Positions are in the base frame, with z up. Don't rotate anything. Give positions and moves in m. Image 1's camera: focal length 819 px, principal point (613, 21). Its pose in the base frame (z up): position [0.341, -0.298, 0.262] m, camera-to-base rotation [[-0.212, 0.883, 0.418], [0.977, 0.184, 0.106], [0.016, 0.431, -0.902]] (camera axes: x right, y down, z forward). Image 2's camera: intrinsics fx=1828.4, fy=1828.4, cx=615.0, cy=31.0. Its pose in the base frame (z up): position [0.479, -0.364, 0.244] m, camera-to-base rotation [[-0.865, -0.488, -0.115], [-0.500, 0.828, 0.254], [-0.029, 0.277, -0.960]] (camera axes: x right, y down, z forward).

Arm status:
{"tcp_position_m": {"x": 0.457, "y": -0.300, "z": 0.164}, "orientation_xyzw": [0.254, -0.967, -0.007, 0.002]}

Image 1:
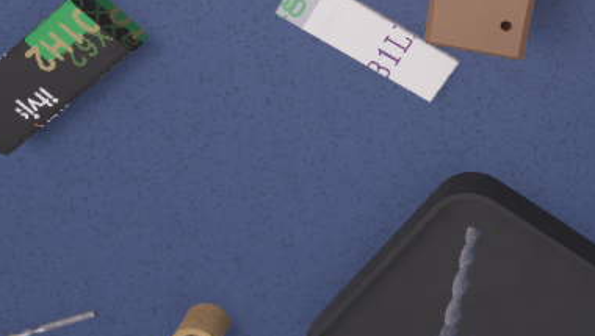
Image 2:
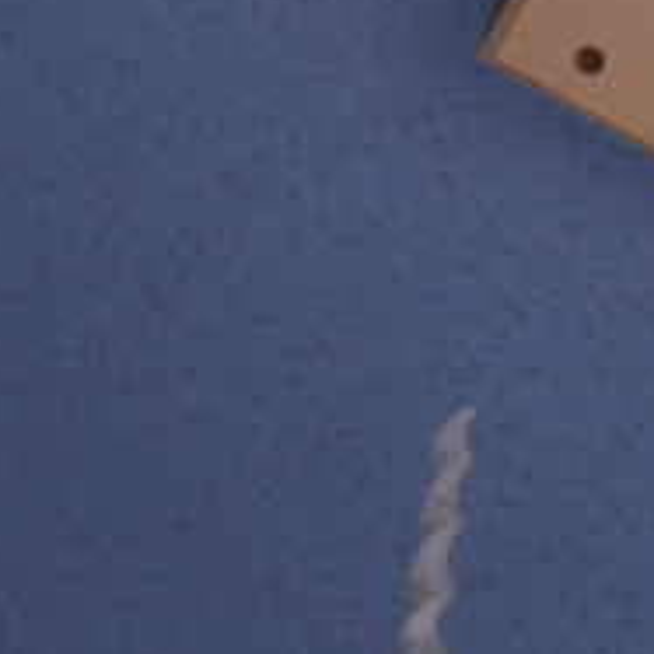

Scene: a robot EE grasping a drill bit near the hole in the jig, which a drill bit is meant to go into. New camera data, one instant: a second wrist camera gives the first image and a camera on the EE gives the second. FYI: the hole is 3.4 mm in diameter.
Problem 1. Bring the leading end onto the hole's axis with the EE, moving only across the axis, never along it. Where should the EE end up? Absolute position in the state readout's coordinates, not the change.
{"x": 0.452, "y": -0.303, "z": 0.164}
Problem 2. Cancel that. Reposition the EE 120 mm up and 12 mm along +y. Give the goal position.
{"x": 0.457, "y": -0.288, "z": 0.284}
